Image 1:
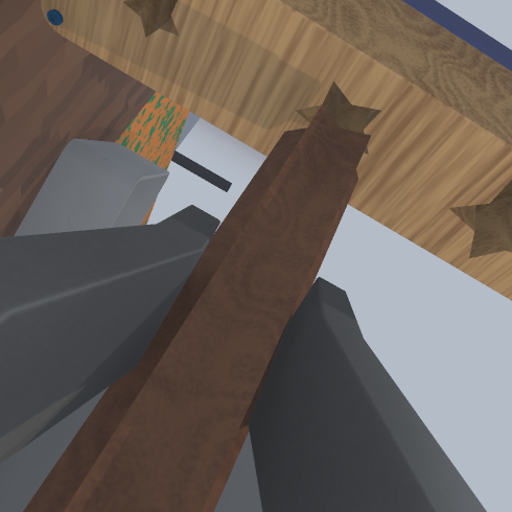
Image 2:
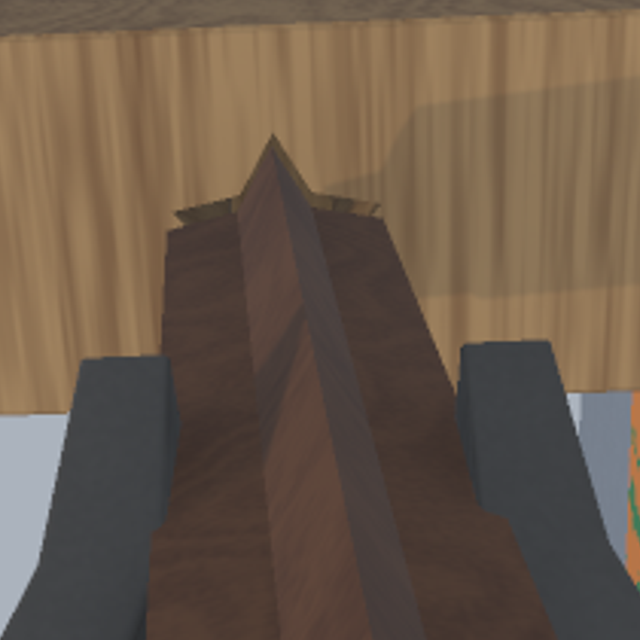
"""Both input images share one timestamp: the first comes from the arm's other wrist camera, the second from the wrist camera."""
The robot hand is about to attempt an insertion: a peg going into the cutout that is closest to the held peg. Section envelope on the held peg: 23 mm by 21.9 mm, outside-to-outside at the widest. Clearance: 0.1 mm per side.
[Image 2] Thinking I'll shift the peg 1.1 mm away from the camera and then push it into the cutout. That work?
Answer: No. Swing the peg's tail end 3.3° left, pivoting on its tip. Then make that move, and guide it straight in.
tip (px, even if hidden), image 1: (329, 143)
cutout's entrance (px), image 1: (339, 122)
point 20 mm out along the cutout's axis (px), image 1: (320, 165)
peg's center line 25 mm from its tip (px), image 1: (297, 202)
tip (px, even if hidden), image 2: (276, 255)
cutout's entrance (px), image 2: (278, 241)
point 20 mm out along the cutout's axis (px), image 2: (276, 300)
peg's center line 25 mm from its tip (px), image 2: (289, 333)
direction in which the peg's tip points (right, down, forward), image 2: [-0.07, -0.43, 0.90]
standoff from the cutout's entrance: 8.7 mm
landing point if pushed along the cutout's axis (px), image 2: (277, 231)
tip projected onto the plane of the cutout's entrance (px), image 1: (337, 126)
